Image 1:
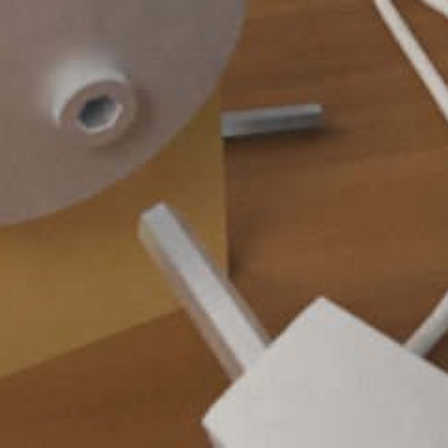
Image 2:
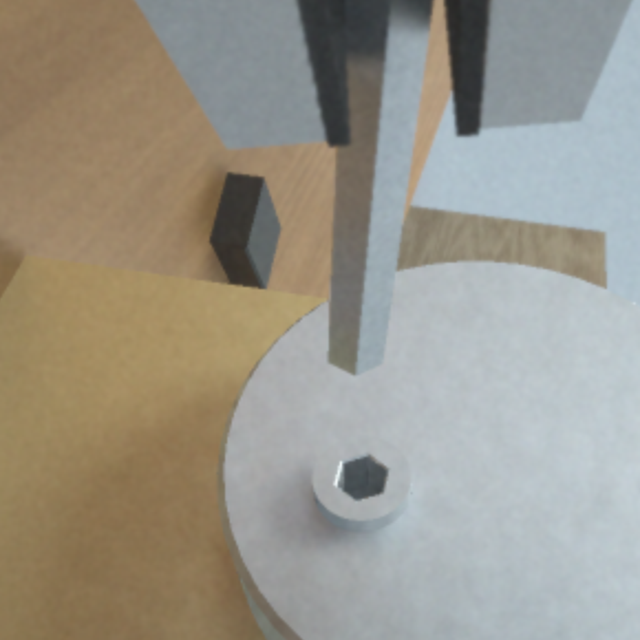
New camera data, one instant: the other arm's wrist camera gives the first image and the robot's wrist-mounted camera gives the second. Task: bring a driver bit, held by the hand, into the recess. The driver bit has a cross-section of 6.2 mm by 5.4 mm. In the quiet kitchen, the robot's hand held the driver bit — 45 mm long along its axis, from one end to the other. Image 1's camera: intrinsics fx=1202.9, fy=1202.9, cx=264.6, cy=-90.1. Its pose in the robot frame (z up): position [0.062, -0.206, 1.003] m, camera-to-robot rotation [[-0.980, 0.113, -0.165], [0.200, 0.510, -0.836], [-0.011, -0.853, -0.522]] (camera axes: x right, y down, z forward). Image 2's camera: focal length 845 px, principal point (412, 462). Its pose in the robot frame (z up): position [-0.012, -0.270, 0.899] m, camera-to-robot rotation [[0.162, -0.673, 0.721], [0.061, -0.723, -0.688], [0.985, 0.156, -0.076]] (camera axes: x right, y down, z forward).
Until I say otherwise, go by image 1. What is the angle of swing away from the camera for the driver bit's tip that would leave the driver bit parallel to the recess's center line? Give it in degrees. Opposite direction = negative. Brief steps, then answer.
If it were straight, the driver bit would be seen about 48° from end-on
It's seen about 44° from end-on
Its tail end leans 48 - 44 = 4° towards the camera, so its tip points away from the camera
So: -4

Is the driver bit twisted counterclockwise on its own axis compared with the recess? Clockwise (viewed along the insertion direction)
yes

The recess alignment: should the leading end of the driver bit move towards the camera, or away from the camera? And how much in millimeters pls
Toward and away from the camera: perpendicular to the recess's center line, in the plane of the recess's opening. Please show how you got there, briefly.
Image 1: tip at (157, 220), recess at (98, 113)
Image 2: tip at (354, 352), recess at (362, 476)
Let g be the gap along the axis, d the offset away from image 1's camera, and s the offset to the right in image 1
s ≈ 0.0 mm
In image 1 it looks 16.1 mm out along the axis: 0.68 g + 0.73 d = 16.1
In image 2 it looks 0.0 mm across the axis (right is positive): -1.0 d + 0.04 s = 0.0
Solving: g = 23.7 mm, d = 0.0 mm
So: 0.0 mm

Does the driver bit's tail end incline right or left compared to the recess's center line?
right
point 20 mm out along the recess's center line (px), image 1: (147, 202)
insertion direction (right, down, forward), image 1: [-0.43, -0.47, 0.77]
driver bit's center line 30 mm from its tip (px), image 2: (378, 91)
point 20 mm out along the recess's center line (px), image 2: (356, 375)
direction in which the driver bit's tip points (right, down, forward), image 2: [-0.11, 0.48, 0.87]
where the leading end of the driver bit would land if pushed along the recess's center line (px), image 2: (362, 477)
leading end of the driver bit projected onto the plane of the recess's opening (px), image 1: (98, 113)
